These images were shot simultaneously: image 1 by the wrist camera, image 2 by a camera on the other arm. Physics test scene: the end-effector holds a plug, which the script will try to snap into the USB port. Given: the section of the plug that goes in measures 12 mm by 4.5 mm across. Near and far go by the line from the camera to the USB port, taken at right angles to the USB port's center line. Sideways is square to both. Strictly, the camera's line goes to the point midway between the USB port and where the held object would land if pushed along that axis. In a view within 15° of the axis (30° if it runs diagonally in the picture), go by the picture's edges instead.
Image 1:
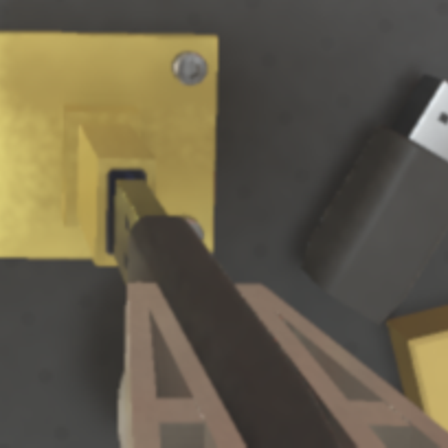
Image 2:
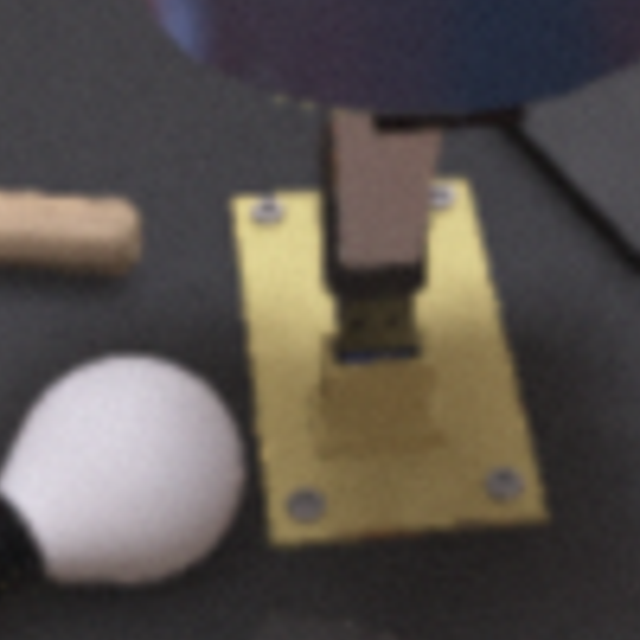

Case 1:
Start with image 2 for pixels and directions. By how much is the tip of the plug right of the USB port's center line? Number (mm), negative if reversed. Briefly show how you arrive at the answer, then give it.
Tip at [375, 339], USB port at [375, 348]
Gap along the axis ≈ 1.9 mm
Pushed straight in, it lands at [375, 348]
Its miss has a component of 0.1 px right
Scale that way ≈ 6.61 px/mm
Offset = 0.1 / 6.61 = 0.0 mm
Answer: 0.0

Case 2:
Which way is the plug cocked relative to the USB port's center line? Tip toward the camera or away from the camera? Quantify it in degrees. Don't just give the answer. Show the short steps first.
Tip at [375, 339]
10 mm back along its center line: [375, 291]
If it were straight, that would be at [375, 291]
The difference has a component of 0.1 px toward the camera
At about 4.64 px/mm, that's 0.1 / 4.64 = 0.0 mm
Its tail end leans asin(0.0 / 10) = 0° that way
Answer: 0°

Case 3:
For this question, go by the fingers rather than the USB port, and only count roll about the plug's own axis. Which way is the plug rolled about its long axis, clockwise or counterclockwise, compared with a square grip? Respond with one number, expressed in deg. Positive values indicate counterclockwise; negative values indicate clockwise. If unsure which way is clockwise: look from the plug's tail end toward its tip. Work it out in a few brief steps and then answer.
Across its tip, its midline runs from [336, 343] to [415, 336]
Square in the fingers, that would run from [336, 343] to [415, 336]
So it's rolled about 0°
Answer: 0
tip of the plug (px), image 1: [129, 219]
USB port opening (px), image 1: [125, 212]
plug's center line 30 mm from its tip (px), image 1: [228, 399]
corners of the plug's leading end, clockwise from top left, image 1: [115, 179], [145, 179], [143, 259], [113, 258]
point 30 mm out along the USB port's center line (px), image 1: [218, 383]
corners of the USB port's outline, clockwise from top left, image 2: [332, 340], [414, 333], [419, 356], [336, 364]
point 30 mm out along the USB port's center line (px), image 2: [373, 196]
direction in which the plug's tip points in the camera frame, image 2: [-0.01, 0.70, 0.71]
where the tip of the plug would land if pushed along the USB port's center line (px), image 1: [125, 212]
